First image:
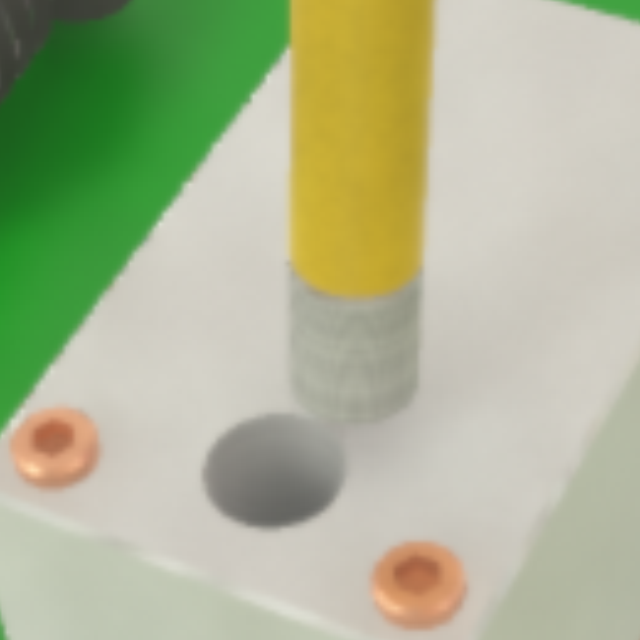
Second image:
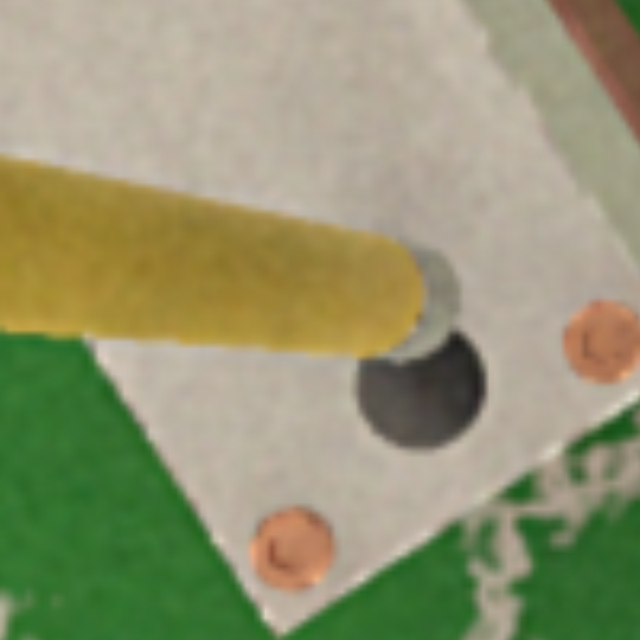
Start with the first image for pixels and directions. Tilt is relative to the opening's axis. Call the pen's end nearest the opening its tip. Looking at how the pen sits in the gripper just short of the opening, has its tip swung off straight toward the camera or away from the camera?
Its tip has swung 6° toward the camera.

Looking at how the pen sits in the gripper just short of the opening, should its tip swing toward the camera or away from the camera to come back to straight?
Its tip should swing 6° away from the camera.

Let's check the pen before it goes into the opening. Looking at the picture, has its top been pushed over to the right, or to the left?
Right

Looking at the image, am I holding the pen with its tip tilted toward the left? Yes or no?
Yes

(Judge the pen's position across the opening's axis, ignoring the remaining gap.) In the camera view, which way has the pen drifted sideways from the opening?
To the right

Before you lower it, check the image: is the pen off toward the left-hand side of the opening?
No

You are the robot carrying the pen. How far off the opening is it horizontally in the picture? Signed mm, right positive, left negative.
+6.7 mm

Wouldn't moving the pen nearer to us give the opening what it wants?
Yes

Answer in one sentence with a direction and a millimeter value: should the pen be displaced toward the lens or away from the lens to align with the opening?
It should be displaced 3.2 mm toward the lens.
